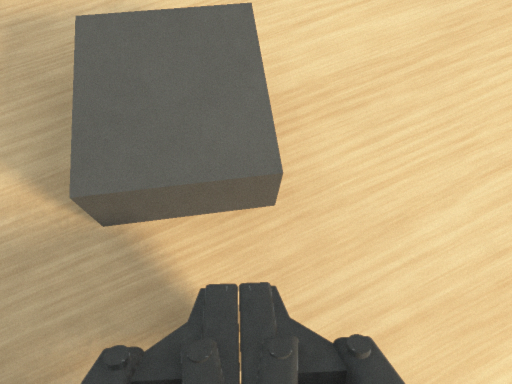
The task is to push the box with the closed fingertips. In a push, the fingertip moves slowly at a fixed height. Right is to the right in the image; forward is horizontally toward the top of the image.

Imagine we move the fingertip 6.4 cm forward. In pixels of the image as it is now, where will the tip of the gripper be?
(240, 108)

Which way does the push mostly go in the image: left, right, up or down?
up

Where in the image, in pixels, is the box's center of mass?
(178, 113)

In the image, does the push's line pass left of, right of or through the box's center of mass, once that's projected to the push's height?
Right of it

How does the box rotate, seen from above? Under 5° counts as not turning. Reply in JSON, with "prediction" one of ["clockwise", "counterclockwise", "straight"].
{"prediction": "counterclockwise"}
